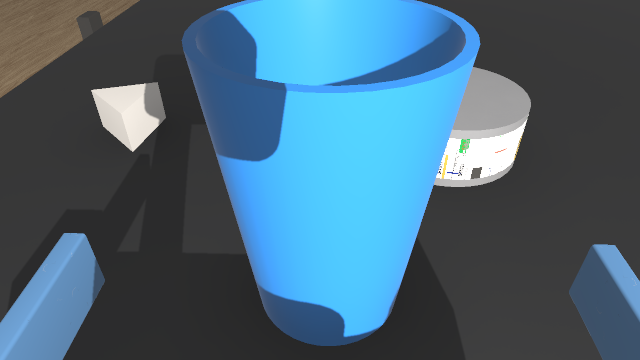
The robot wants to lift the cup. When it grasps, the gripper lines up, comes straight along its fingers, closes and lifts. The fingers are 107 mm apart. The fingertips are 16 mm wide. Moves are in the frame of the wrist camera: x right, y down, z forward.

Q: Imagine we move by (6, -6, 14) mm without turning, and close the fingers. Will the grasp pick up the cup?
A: No

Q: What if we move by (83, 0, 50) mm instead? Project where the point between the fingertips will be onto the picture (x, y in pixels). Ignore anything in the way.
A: (576, 234)

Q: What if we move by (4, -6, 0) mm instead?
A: (350, 236)
